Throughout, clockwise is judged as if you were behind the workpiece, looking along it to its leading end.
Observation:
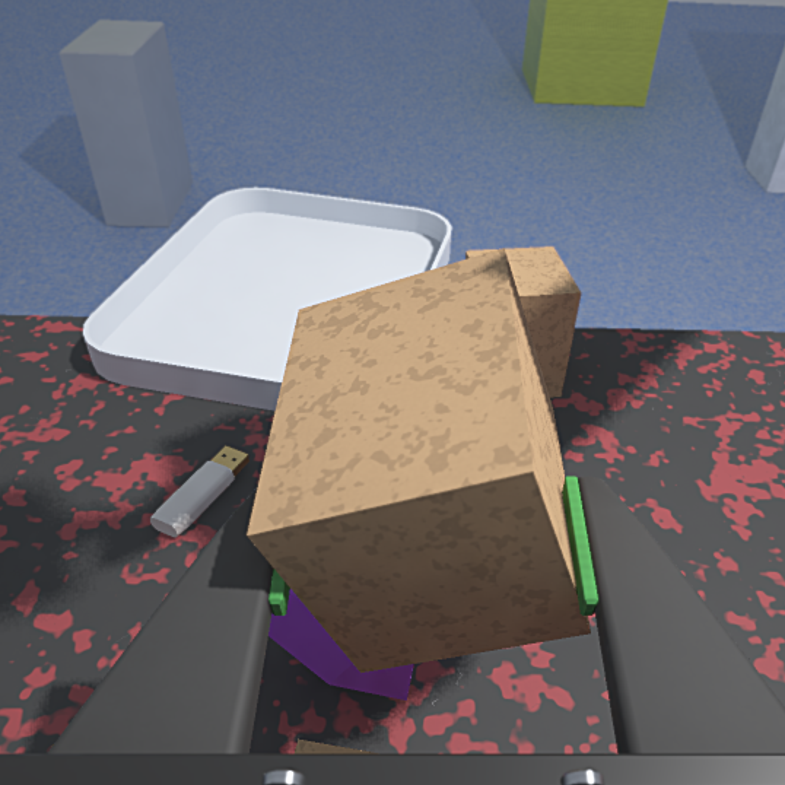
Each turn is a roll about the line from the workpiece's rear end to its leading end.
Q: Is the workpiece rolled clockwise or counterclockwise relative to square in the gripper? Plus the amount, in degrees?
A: 18.8° counterclockwise
